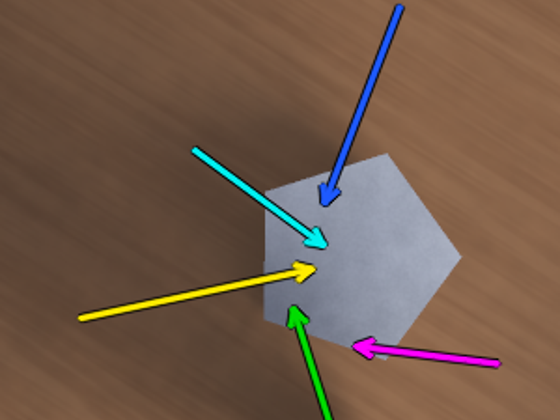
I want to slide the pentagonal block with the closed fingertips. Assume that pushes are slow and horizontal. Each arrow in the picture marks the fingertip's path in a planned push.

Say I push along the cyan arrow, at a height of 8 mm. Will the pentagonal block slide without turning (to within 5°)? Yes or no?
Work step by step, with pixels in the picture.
The push goes from [194, 150] to [323, 244].
In the picture, it goes mostly right.
The center of mass is at [349, 260].
The push's line passes through the center of mass.
Pushing right, through the center of mass, slides it with almost no turn.
Answer: Yes
